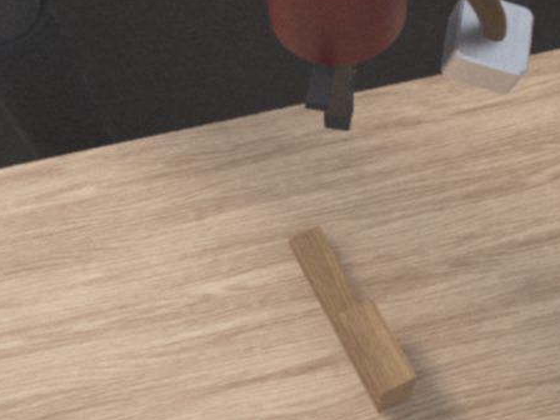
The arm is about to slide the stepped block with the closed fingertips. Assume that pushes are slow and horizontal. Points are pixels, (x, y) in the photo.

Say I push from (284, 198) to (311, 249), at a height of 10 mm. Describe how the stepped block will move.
It slides along with almost no turn.
